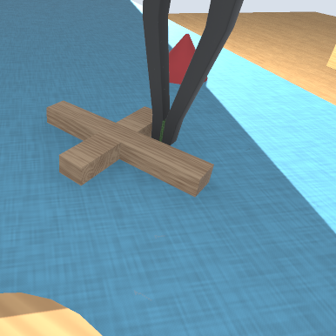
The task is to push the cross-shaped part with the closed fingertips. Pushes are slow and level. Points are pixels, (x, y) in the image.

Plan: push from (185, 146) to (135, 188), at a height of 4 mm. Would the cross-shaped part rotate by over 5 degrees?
Yes.
